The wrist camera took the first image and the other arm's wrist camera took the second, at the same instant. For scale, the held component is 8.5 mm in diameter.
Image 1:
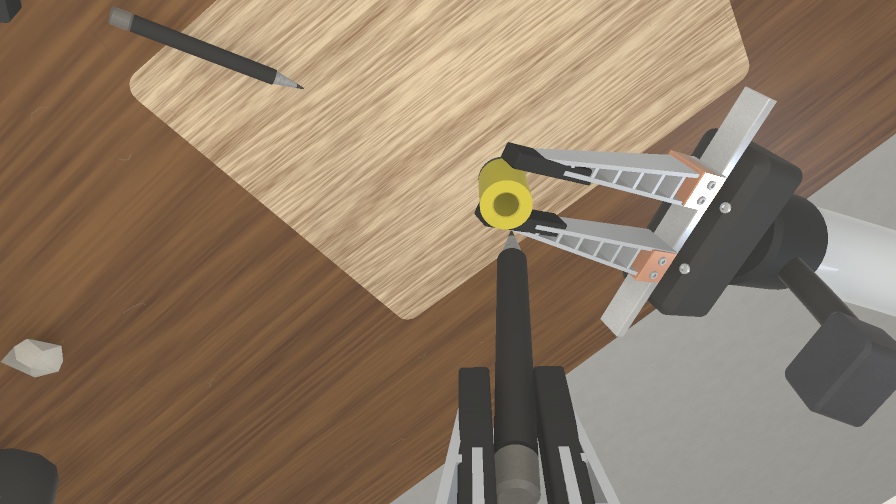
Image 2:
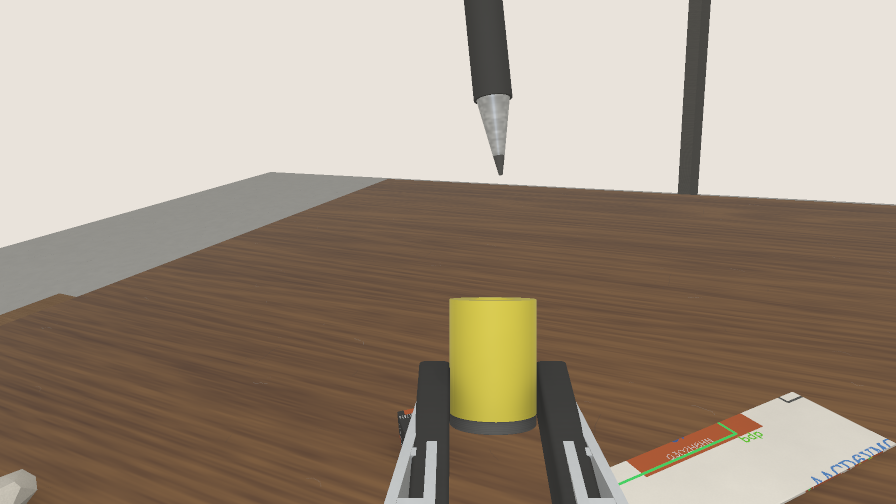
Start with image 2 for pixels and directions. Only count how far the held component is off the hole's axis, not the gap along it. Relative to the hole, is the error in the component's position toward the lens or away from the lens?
Away from the lens

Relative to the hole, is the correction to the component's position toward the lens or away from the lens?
Toward the lens

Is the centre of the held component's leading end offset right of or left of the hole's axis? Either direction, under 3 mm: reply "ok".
ok
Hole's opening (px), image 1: [506, 205]
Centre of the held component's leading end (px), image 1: [511, 232]
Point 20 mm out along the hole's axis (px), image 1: [510, 229]
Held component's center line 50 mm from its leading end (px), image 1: [513, 333]
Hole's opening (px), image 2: [492, 299]
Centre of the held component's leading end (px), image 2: [500, 175]
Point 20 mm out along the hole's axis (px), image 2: [492, 206]
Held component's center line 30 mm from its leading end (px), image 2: [487, 40]
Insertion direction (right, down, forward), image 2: [0.00, 1.00, -0.03]
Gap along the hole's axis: 26.9 mm
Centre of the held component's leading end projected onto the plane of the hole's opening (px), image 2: [501, 298]
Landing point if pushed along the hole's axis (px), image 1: [506, 199]
